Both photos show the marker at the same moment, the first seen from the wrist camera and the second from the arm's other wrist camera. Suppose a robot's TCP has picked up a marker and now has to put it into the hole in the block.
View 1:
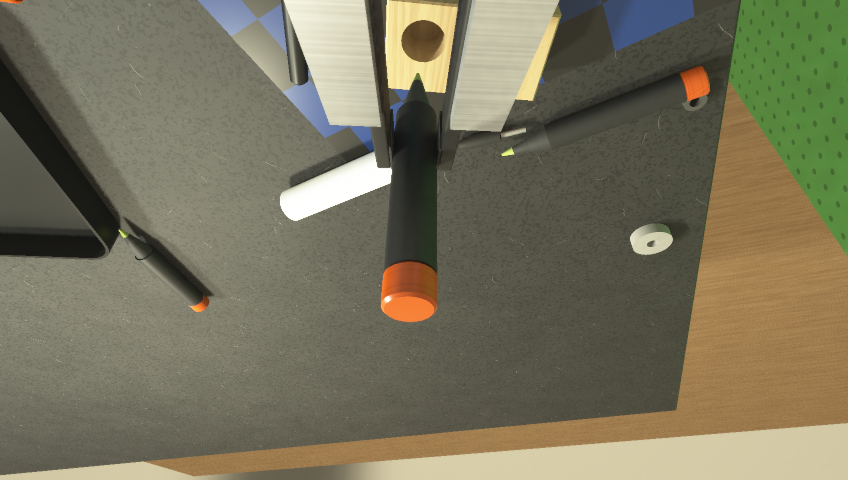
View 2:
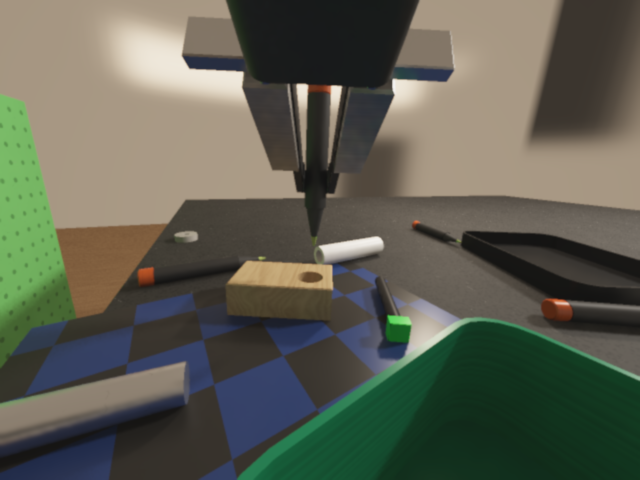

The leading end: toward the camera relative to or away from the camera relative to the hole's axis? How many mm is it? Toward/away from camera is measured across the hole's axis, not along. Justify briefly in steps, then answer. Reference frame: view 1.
View 1: leading end at (417, 74), hole at (423, 41)
View 2: leading end at (313, 245), hole at (310, 276)
Let g be the gap along the axis, d the offset away from view 1's camera, and s the offset to the right in view 1
s ≈ -2.3 mm
In view 1 it looks 14.3 mm out along the axis: 0.48 g + 0.87 d + 0.01 s = 14.3
In view 2 it looks 26.2 mm out along the axis: 0.9 g + 0.43 d = 26.2
Solving: g = 28.9 mm, d = 0.5 mm
=> Away, 0.5 mm
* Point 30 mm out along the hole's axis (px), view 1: (422, 75)
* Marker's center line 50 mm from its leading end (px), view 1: (415, 143)
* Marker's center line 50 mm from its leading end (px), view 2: (315, 185)
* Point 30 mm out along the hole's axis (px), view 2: (311, 244)
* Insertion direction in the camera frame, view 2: [-0.04, 0.97, 0.25]
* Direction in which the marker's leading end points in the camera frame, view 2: [-0.04, 0.97, 0.25]
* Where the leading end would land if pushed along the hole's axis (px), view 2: (312, 276)
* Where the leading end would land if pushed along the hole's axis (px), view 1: (418, 42)
